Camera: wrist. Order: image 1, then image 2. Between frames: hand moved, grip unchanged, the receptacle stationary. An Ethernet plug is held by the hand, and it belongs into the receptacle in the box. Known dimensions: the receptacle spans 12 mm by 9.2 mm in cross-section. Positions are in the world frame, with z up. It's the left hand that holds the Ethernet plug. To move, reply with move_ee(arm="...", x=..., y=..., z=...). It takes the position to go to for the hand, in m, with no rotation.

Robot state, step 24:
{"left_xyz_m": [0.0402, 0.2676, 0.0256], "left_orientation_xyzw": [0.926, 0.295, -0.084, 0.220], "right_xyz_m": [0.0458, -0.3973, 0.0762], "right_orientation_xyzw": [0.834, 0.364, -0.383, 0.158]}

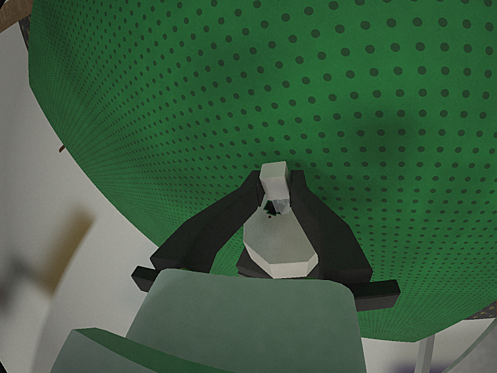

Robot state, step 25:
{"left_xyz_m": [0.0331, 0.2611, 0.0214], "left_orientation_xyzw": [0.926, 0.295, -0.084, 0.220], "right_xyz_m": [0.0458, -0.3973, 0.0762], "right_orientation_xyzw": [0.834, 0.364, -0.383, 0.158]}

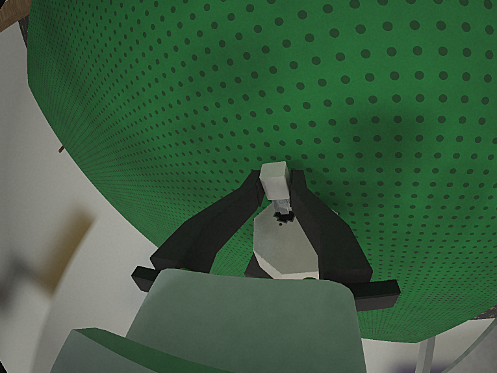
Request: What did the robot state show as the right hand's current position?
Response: [0.0458, -0.3973, 0.0762]
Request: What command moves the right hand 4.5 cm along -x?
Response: move_ee(arm="right", x=0.0008, y=-0.3973, z=0.0762)
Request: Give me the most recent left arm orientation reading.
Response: [0.926, 0.295, -0.084, 0.220]
